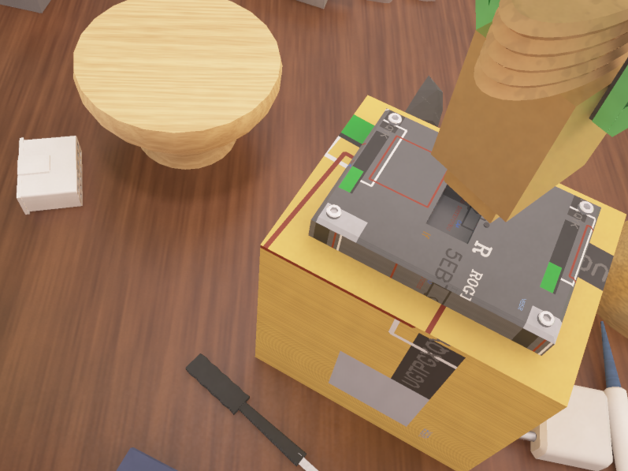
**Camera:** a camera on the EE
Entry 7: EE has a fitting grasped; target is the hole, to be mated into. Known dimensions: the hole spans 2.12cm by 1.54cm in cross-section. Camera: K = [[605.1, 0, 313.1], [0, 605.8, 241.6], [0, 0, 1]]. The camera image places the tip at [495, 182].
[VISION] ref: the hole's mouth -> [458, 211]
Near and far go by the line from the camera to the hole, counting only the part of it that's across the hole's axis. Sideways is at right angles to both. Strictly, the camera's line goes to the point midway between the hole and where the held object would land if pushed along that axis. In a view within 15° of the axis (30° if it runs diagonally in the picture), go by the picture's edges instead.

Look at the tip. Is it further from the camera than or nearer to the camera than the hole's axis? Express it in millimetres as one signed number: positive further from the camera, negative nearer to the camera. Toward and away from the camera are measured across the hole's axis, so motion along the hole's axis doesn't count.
-36.4
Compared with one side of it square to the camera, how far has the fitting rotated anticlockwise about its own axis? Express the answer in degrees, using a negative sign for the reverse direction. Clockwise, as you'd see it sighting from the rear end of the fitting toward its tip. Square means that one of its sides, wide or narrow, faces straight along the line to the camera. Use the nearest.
-21
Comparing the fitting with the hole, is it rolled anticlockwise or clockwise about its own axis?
Clockwise
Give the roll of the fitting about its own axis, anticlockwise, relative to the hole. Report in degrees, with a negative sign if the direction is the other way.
-23
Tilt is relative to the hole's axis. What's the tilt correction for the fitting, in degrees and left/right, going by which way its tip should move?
2° left
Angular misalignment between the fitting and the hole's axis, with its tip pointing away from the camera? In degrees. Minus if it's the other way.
0
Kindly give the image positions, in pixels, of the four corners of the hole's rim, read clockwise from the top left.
[448, 180], [489, 200], [467, 244], [425, 223]
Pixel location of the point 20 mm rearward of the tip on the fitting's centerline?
[528, 120]
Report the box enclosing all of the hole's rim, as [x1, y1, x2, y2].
[425, 180, 489, 244]
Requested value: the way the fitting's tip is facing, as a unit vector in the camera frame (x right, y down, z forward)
[-0.08, 0.54, 0.84]
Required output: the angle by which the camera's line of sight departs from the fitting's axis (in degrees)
43
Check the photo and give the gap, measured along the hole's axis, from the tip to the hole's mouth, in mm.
59.7
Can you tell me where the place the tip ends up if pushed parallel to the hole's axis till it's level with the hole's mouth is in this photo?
[427, 299]
